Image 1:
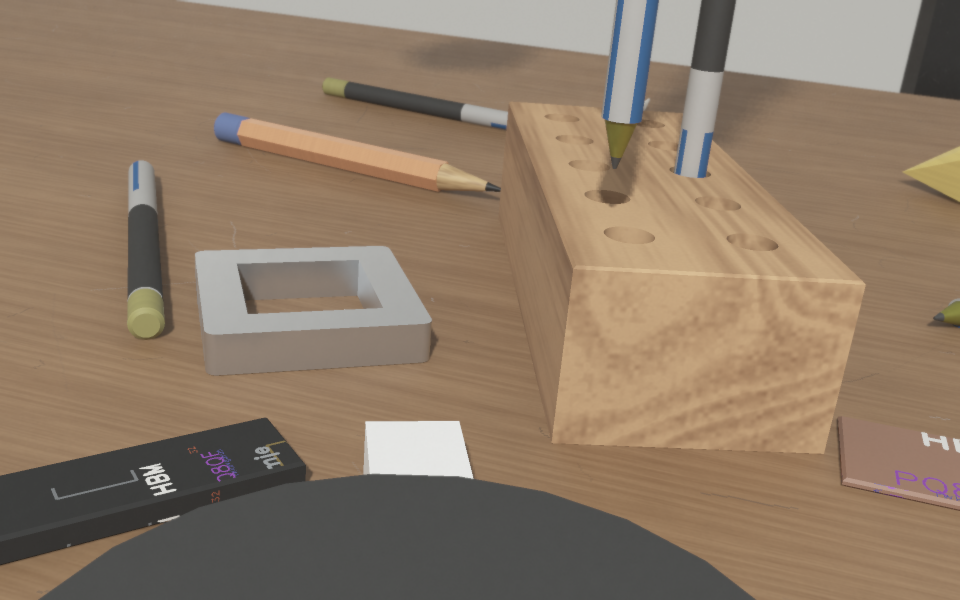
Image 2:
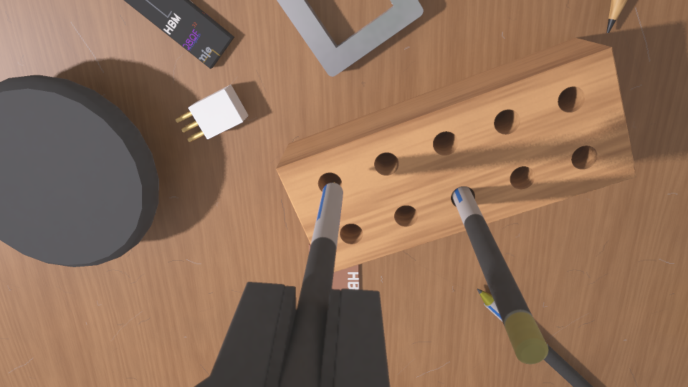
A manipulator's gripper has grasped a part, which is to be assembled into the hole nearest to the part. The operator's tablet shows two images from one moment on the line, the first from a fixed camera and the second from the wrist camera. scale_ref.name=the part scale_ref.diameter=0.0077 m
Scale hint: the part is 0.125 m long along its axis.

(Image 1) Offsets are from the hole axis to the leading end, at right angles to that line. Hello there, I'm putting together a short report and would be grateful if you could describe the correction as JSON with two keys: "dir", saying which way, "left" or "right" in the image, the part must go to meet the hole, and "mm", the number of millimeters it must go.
{"dir": "right", "mm": 4.6}
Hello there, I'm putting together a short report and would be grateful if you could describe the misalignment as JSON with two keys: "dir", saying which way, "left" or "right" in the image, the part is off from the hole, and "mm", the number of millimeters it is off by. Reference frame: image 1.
{"dir": "left", "mm": 4.6}
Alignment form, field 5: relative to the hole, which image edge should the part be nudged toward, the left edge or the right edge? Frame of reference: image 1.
Right edge
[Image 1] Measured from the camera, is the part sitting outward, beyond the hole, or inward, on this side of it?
Outward
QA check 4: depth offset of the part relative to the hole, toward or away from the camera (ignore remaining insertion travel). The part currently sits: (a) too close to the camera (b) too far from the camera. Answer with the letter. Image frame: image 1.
b
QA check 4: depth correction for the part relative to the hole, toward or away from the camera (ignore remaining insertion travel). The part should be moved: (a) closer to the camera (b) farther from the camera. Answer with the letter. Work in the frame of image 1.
a
